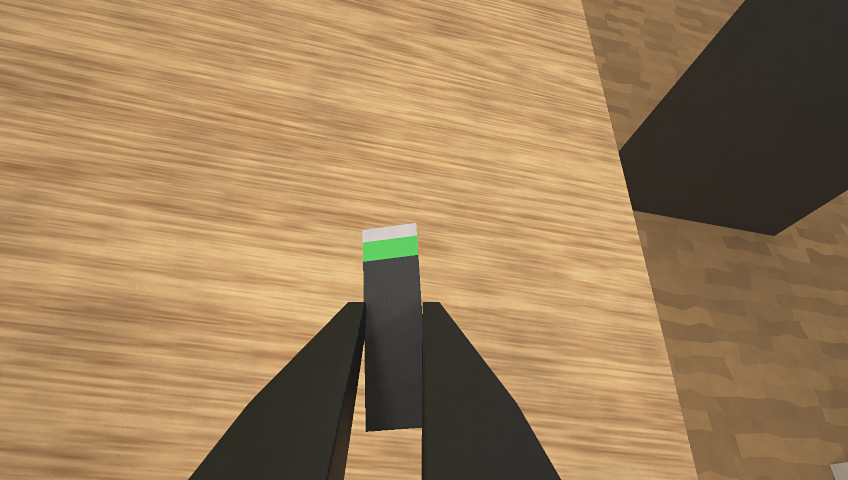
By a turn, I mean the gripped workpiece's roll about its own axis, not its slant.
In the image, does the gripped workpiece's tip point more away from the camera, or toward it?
away
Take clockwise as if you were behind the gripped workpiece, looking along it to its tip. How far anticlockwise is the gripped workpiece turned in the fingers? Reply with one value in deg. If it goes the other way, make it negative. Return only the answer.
10
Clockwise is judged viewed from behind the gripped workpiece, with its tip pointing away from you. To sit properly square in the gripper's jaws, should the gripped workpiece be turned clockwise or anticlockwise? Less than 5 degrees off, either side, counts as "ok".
clockwise
